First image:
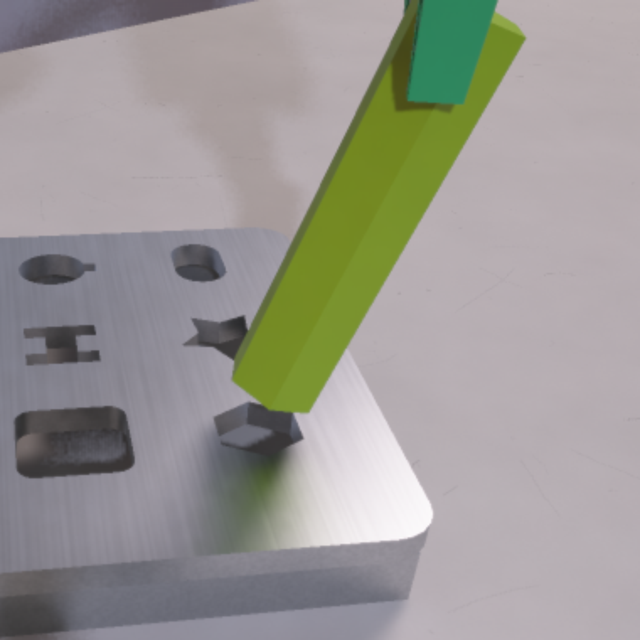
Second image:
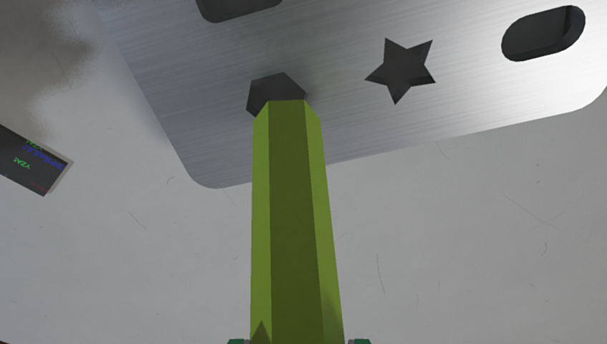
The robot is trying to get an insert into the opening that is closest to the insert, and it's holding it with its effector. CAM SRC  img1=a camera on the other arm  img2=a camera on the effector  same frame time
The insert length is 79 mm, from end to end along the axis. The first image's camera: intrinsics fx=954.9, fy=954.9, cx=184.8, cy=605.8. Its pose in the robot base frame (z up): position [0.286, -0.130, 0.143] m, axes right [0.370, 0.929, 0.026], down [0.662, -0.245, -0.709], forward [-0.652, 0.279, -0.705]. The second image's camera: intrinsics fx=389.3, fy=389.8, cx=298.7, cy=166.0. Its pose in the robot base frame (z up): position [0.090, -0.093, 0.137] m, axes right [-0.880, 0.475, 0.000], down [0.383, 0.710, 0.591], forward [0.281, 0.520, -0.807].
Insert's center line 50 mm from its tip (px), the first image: (387, 168)
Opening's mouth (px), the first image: (258, 427)
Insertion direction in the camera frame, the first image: [-0.03, 0.71, 0.71]
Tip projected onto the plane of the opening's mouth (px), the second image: (287, 107)
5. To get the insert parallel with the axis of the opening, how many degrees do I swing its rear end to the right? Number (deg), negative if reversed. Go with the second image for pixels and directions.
-5
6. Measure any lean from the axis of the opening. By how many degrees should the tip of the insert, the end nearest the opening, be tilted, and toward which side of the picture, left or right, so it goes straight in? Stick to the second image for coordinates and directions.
5° to the right
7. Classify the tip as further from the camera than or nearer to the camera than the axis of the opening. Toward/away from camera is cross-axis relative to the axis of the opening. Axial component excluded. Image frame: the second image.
Further
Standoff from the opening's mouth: 9 mm
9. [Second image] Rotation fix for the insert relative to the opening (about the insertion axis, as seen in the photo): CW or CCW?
CCW
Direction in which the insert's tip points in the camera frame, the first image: [-0.38, 0.67, 0.64]
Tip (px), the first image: (271, 385)
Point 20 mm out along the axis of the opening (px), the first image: (265, 348)
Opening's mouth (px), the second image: (276, 101)
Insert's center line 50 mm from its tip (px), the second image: (294, 277)
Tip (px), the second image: (286, 120)
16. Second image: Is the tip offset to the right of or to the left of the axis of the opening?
Right
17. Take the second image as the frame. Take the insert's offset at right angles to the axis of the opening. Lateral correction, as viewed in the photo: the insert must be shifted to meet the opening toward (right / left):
Left
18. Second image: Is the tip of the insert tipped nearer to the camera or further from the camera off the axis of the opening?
Nearer
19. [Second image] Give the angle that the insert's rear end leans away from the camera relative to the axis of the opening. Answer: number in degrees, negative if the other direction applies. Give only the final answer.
20
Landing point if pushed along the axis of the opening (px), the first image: (267, 419)
